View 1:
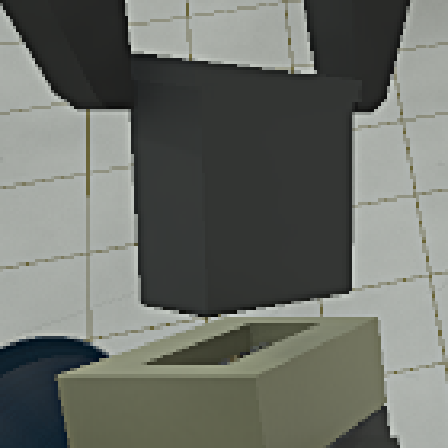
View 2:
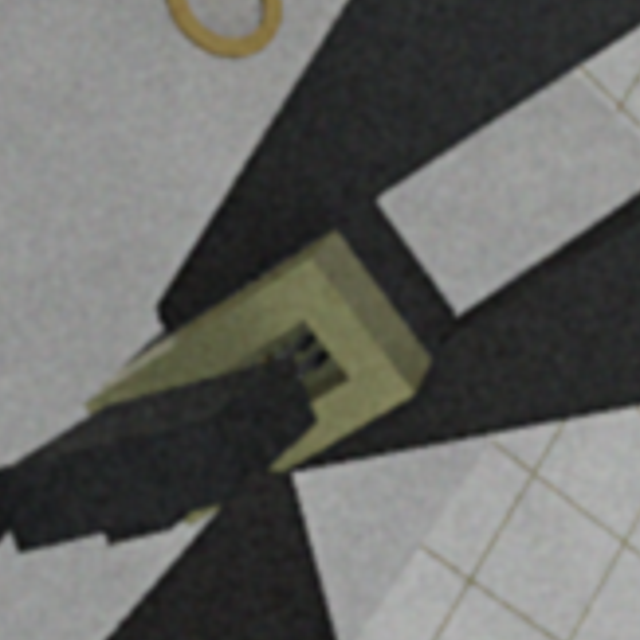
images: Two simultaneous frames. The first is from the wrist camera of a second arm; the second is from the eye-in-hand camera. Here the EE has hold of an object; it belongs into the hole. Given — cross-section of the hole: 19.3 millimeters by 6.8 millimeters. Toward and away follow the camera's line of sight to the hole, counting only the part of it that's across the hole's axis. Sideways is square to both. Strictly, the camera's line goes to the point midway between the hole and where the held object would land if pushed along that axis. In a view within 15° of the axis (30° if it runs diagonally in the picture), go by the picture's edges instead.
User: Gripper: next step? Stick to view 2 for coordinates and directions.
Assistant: Swing the object's back end 4° to the right and 5° toward the bottom of the picture, pivoting on its leading end. Roll it 15° anticlockwise, as seen from its back end. Move the object 2.0 mm to the right. Then push it straight in.
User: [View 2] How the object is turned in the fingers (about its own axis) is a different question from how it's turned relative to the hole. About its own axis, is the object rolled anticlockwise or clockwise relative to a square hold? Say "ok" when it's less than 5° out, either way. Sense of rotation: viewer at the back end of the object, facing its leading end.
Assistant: Anticlockwise
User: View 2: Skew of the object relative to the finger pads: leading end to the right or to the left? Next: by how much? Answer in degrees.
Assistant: Right, 4°
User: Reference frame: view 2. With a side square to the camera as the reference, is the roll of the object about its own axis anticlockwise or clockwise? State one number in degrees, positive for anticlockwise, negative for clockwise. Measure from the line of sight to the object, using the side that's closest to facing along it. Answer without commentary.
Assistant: -20
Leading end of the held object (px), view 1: x=254, y=299
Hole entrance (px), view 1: x=238, y=342
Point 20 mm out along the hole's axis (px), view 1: x=204, y=103
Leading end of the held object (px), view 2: x=213, y=412
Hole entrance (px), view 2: x=247, y=399
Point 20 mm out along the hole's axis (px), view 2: x=172, y=494
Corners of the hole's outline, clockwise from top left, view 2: x=145, y=419, x=304, y=319, x=350, y=379, x=193, y=474
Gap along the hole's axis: 3.5 mm
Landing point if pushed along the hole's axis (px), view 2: x=225, y=397
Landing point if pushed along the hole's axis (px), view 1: x=260, y=338
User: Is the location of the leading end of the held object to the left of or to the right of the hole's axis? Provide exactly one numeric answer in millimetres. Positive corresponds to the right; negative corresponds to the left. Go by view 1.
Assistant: 1.8
